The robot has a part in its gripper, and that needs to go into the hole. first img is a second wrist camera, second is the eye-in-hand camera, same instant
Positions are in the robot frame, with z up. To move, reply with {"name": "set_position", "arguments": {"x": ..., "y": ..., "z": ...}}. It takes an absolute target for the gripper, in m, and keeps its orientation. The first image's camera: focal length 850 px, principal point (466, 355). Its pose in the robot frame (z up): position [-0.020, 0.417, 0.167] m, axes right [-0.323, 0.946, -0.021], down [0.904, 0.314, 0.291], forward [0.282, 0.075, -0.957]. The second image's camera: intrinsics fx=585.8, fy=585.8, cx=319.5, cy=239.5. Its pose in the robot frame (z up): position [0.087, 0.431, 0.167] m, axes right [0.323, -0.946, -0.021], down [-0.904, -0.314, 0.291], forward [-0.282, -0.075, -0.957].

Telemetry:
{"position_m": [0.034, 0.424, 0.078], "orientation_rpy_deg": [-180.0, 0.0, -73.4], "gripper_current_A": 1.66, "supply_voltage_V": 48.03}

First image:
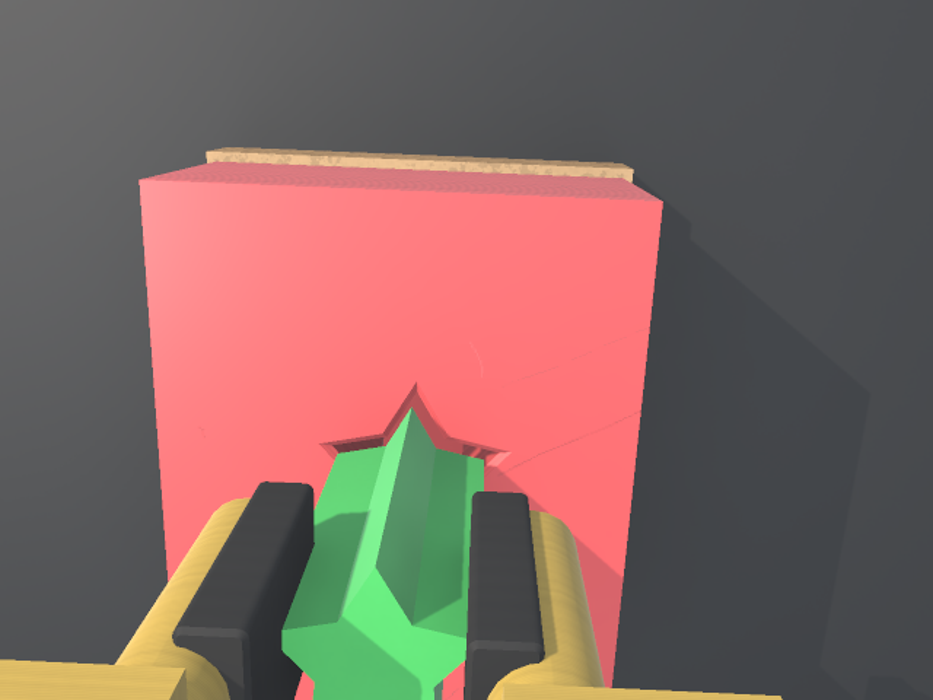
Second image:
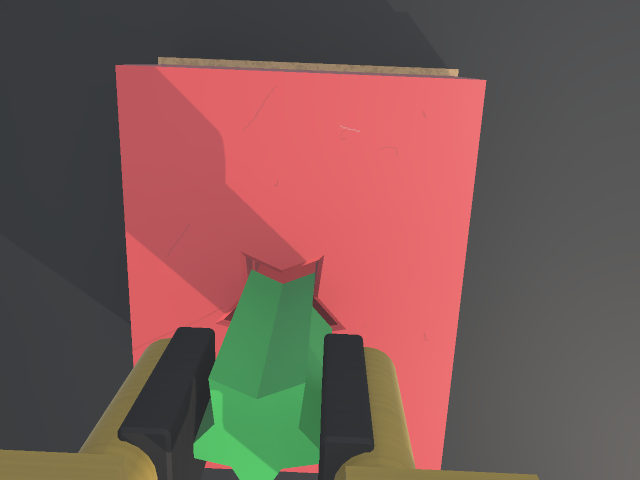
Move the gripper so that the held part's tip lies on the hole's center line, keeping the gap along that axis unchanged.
{"name": "set_position", "arguments": {"x": 0.034, "y": 0.425, "z": 0.078}}

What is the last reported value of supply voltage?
48.03 V

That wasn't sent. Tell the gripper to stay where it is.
{"name": "set_position", "arguments": {"x": 0.034, "y": 0.424, "z": 0.078}}
